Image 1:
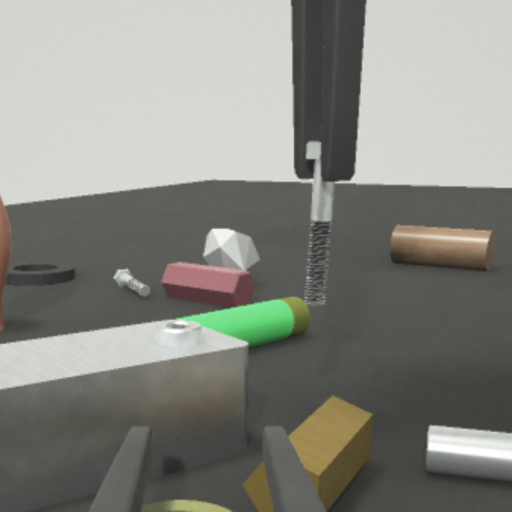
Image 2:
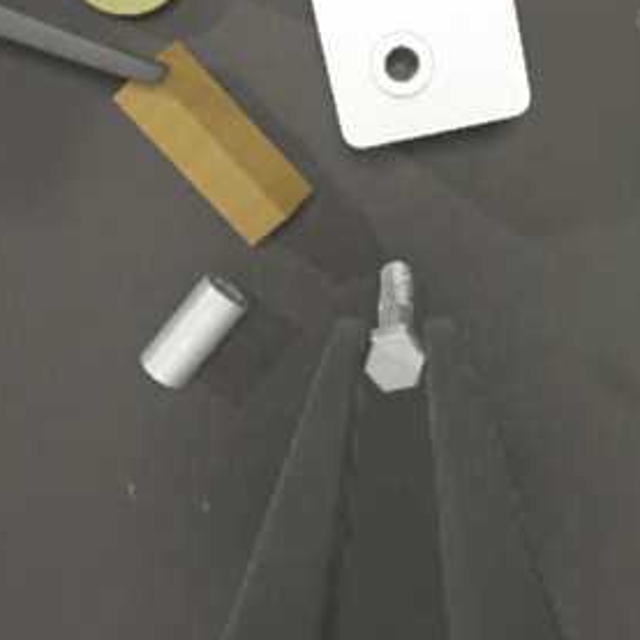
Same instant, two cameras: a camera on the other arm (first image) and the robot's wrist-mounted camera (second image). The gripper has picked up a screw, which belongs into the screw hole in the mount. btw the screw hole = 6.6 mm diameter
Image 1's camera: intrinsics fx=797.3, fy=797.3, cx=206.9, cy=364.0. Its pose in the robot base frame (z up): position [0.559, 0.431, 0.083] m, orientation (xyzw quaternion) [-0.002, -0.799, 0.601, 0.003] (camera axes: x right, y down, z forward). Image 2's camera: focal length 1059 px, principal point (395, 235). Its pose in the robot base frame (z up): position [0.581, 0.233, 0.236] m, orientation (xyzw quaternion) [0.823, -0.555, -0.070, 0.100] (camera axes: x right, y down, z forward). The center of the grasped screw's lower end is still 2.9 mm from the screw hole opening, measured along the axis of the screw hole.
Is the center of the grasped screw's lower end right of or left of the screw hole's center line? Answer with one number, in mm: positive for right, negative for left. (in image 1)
36.9
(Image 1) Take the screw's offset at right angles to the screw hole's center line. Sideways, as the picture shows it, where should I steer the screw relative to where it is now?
Further left
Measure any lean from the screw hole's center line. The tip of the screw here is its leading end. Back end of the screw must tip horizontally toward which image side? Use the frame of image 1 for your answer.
Left
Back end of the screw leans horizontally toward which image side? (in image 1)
Right
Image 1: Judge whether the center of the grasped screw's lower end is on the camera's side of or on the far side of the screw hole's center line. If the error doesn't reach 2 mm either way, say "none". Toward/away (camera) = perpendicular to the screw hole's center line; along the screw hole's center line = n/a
Far side
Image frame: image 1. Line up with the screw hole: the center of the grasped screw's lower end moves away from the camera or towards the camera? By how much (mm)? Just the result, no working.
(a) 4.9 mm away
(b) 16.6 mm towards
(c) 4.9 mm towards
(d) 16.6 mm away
b
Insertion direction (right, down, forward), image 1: [0.00, 0.96, 0.28]
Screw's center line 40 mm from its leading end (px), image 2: (394, 354)
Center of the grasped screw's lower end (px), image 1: (314, 303)
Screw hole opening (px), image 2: (401, 64)
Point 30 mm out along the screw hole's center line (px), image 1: (177, 210)
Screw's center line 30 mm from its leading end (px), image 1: (323, 194)
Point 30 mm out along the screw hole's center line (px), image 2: (402, 80)
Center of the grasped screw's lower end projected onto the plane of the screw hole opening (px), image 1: (314, 313)
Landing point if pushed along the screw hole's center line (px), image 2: (396, 271)
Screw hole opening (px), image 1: (178, 325)
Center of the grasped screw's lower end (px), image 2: (396, 275)
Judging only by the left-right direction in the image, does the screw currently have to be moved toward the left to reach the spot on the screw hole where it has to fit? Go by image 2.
No
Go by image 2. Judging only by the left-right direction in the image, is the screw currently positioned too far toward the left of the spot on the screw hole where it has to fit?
Yes
